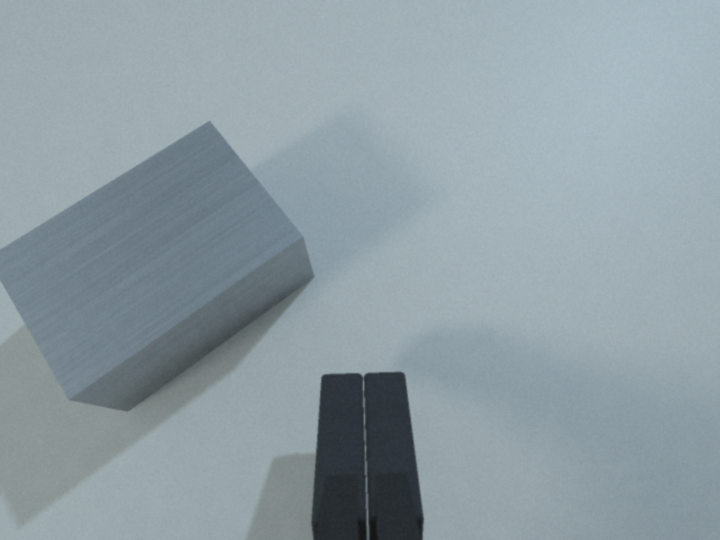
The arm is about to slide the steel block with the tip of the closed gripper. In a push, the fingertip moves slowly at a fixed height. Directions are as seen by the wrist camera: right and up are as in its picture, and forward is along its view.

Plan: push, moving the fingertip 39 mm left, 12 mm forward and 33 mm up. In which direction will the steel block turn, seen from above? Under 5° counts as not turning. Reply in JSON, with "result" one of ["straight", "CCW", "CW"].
{"result": "CCW"}

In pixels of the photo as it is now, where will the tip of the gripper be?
[219, 257]

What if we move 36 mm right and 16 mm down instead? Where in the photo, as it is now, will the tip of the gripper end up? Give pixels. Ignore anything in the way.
[505, 450]

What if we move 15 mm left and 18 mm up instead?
[305, 315]

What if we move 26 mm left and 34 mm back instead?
[227, 426]

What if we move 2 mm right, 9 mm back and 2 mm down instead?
[373, 405]
